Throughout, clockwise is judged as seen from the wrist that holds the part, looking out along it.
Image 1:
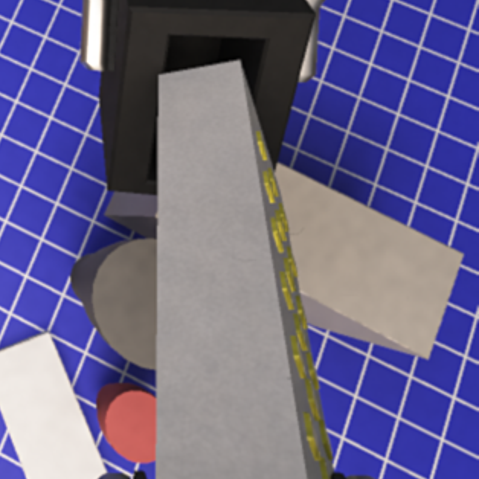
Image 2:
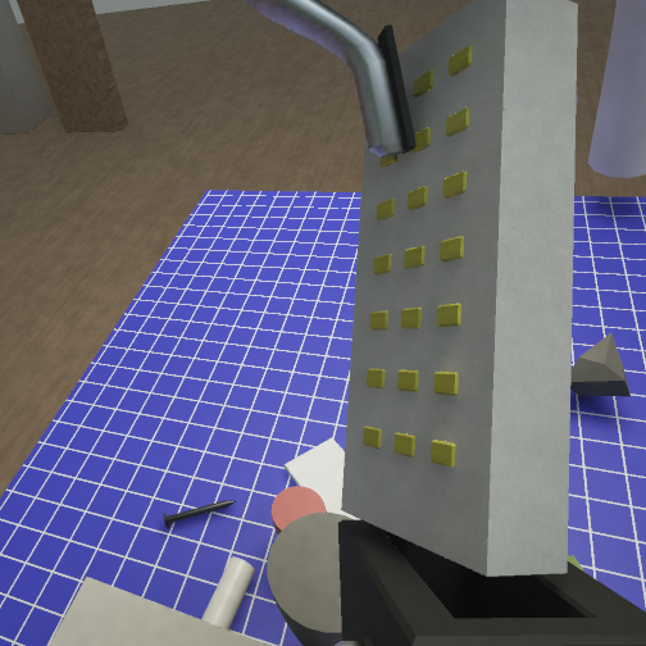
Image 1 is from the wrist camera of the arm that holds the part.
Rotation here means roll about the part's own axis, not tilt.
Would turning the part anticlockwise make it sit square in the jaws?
No
